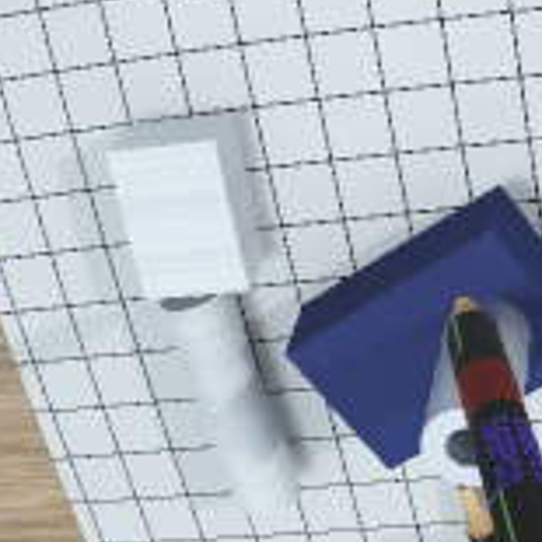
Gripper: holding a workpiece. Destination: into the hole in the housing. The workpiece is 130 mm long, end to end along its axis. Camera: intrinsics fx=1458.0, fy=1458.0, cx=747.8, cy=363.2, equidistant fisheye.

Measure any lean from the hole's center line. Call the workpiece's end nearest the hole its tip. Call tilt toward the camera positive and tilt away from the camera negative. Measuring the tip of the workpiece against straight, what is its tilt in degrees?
-12°
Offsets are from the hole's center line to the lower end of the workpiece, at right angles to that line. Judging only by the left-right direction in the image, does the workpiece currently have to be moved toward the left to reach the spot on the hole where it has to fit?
No
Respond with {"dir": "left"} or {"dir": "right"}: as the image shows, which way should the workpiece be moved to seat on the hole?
{"dir": "right"}
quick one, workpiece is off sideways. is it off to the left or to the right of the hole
to the left
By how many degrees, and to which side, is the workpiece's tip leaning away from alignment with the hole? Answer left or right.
11 degrees, left
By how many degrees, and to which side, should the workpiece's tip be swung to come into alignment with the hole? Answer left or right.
11 degrees, right
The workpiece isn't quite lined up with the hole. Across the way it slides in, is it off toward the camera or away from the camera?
toward
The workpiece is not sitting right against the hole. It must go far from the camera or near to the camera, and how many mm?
Far from the camera, by 38.9 mm.
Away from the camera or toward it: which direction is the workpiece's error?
Toward the camera.
